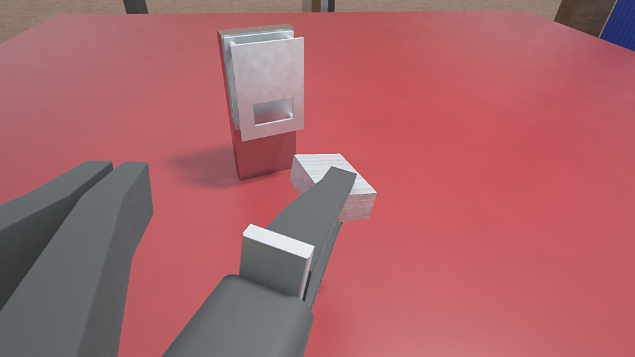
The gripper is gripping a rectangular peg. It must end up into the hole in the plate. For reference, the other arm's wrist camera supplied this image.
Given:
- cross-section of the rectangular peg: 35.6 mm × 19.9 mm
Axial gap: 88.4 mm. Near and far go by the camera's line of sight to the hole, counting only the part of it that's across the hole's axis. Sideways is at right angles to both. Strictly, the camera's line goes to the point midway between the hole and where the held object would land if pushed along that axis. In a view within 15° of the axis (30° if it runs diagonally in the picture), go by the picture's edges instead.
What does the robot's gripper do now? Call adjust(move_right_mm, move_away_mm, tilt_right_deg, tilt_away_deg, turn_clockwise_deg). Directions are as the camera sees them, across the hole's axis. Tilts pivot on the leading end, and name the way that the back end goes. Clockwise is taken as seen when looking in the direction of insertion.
adjust(2.0, -1.6, 0, 4, -12)
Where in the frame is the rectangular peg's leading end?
(315, 166)
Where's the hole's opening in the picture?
(274, 111)
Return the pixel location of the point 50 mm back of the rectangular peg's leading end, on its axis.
(346, 206)
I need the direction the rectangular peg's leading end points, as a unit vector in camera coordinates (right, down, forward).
[-0.38, -0.51, 0.77]
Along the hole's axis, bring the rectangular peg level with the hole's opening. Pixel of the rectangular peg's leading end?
(273, 114)
